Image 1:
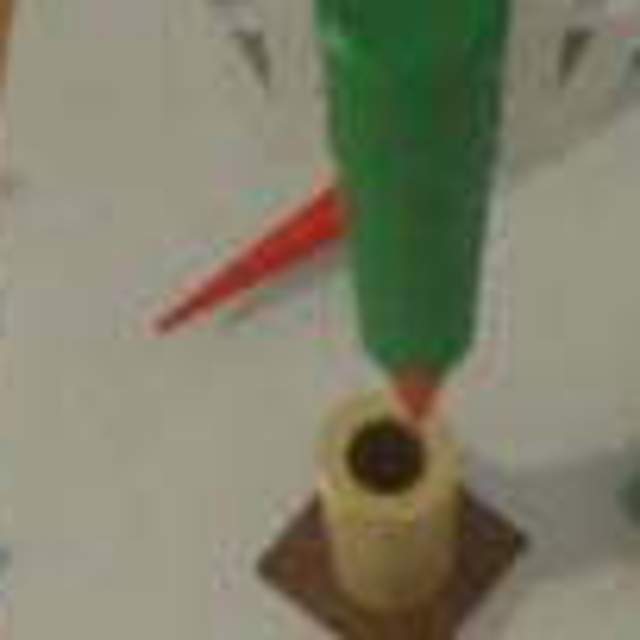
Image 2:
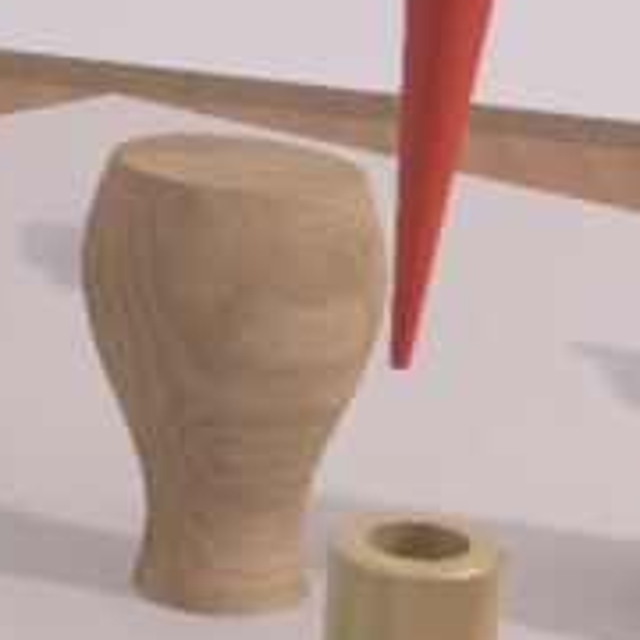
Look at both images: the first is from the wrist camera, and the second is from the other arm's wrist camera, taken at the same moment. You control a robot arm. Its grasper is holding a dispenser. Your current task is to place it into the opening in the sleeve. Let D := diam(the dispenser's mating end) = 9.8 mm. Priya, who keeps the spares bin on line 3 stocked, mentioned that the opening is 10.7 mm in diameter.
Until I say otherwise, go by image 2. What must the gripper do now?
Tilt the dispenser's top 3.1° to the left and 6.9° nearer to the camera, pivoting on its bottom. Shift the dispenser 3 mm to the right and 2 mm nearer to the camera. Then push it straight in.
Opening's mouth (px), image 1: (387, 456)
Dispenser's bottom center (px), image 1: (417, 415)
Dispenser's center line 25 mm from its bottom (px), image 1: (417, 369)
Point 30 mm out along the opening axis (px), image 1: (383, 375)
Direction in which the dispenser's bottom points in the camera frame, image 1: [0.00, 0.08, 1.00]
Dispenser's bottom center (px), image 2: (398, 367)
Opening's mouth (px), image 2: (418, 540)
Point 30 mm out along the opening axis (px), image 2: (443, 248)
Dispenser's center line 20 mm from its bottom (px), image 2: (426, 162)
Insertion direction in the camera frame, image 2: [-0.14, 0.89, 0.42]
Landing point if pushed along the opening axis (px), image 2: (386, 531)
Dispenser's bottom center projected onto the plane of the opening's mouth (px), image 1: (417, 459)
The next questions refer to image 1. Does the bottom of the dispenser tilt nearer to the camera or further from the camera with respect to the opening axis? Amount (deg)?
7.6° further
